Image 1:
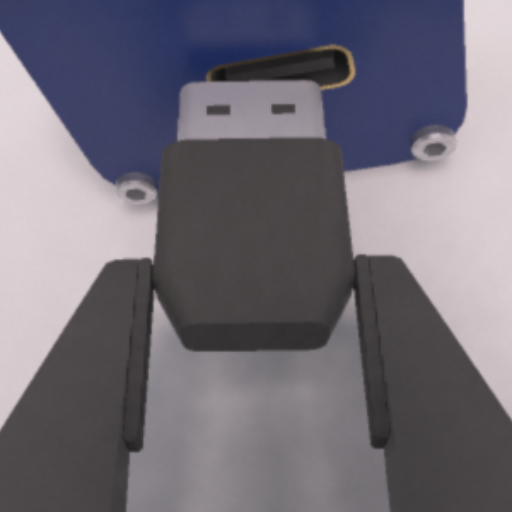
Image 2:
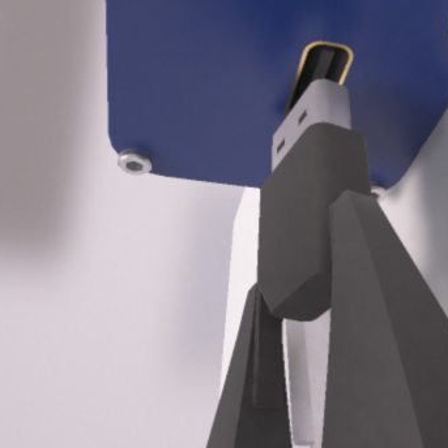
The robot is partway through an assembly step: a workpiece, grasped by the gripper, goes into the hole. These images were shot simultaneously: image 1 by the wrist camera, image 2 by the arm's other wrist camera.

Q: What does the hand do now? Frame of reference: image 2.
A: Twist the workpiece 13° anticlockwise, as seen from its tail end. Move the workpiece 2 mm to the right and 4 mm toward the viewer. Then guide it straight in.

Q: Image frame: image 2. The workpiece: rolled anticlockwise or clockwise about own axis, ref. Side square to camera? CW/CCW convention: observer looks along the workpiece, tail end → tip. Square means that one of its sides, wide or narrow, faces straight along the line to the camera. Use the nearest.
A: Clockwise
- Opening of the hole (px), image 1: [280, 75]
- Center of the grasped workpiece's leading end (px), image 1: [250, 97]
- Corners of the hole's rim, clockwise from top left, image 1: [206, 70], [345, 45], [352, 81], [220, 103]
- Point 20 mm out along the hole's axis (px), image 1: [286, 195]
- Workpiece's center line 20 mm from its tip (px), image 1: [252, 222]
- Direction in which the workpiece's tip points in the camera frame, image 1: [-0.01, -0.77, 0.64]
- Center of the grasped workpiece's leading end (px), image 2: [308, 115]
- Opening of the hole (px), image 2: [316, 85]
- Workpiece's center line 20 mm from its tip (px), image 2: [311, 211]
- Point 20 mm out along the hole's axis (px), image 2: [320, 178]
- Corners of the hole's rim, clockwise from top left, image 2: [310, 41], [353, 49], [322, 123], [285, 118]
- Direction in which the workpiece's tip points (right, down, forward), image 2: [-0.01, -0.77, 0.64]
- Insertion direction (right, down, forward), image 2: [-0.01, -0.77, 0.64]
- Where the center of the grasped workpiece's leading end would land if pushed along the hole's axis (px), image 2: [308, 101]
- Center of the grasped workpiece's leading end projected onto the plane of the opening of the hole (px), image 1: [250, 78]
